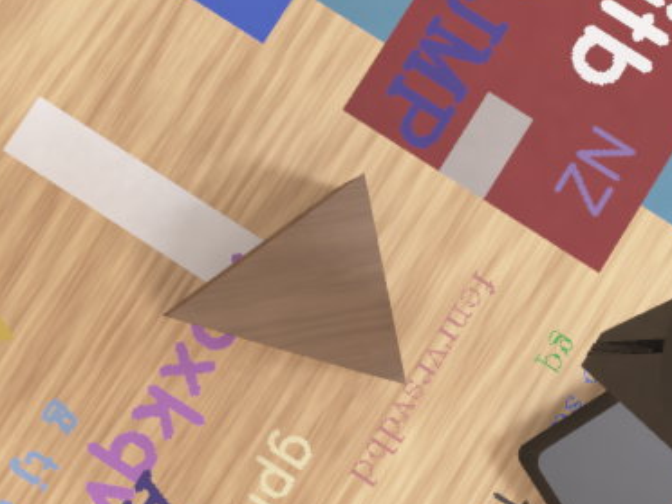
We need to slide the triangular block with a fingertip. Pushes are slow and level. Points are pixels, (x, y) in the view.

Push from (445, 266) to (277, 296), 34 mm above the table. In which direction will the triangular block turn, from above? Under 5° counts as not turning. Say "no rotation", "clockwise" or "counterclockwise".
no rotation

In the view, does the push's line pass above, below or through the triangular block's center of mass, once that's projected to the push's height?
Through it

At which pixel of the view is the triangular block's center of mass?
(301, 291)
